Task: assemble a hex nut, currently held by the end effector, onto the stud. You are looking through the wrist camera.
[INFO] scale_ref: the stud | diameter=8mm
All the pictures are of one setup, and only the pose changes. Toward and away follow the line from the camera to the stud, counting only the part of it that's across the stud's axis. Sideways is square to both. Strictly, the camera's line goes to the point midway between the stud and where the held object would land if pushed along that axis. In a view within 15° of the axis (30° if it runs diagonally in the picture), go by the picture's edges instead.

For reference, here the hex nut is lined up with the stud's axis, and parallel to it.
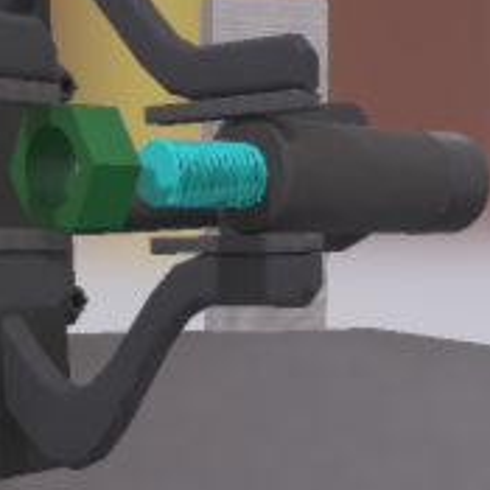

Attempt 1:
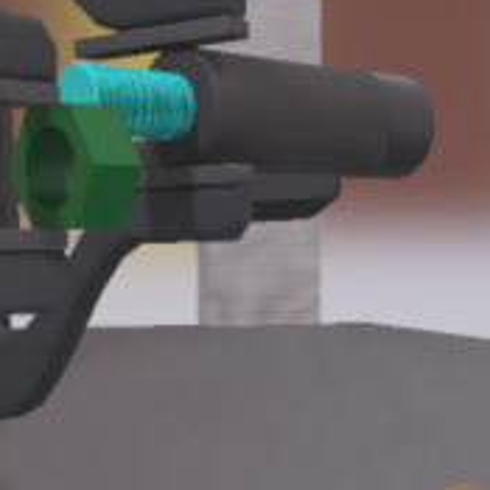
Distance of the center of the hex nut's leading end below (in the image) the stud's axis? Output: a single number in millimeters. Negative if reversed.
7.6
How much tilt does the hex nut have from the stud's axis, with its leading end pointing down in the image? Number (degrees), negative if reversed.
0

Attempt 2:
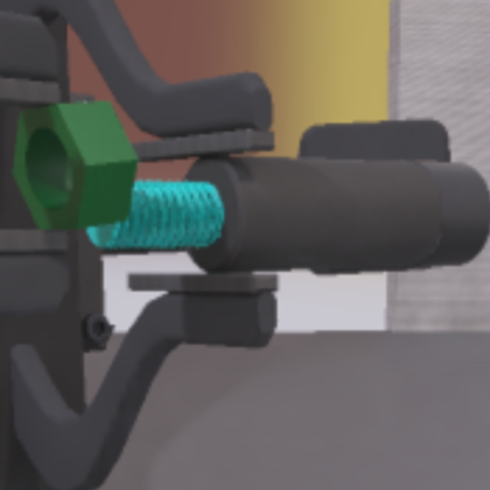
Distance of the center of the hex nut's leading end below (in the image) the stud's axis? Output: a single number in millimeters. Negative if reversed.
-5.7
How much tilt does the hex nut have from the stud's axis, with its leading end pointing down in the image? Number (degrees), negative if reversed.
-7

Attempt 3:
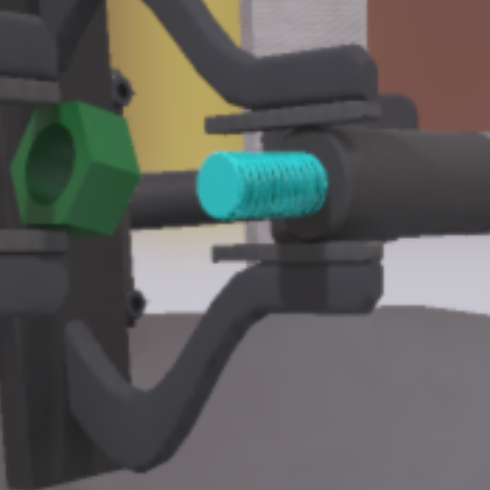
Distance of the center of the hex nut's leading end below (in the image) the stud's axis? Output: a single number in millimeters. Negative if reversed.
-0.8
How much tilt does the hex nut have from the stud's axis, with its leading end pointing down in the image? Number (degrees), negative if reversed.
13

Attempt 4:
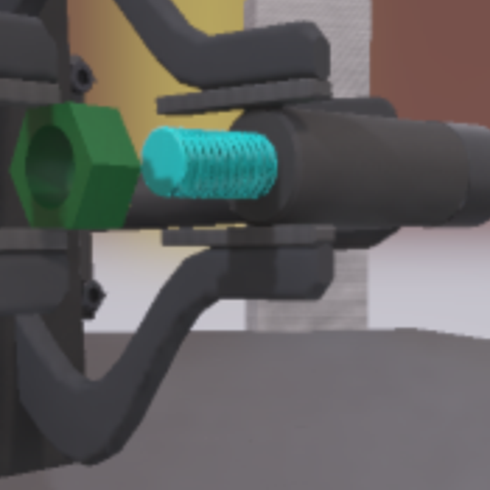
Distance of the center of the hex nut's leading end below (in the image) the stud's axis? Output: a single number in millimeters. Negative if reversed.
1.2
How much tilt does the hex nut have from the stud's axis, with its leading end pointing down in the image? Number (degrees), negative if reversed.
1

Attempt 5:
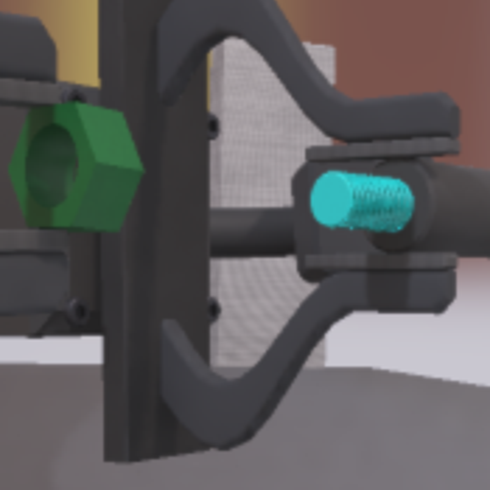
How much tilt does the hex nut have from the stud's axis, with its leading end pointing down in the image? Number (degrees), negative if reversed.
3

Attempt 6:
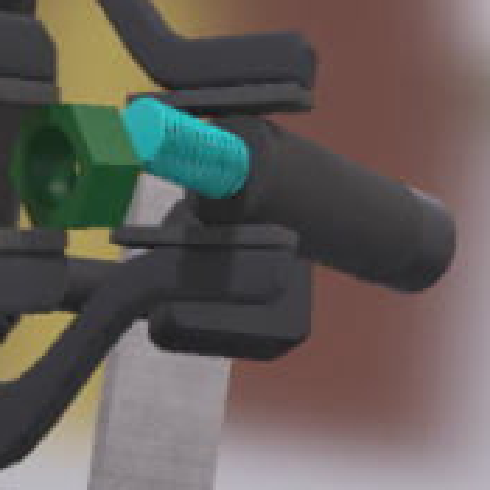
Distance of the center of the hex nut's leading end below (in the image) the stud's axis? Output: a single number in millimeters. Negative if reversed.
5.3
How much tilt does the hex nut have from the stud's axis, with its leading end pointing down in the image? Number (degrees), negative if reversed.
-14

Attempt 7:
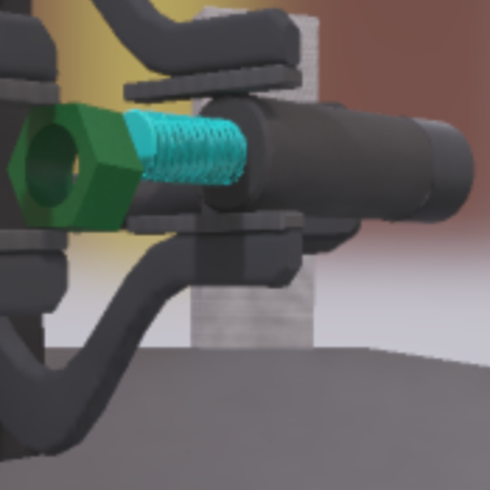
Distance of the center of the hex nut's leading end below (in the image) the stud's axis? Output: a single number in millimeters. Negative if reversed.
3.6
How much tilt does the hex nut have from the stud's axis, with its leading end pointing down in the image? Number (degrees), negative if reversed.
5
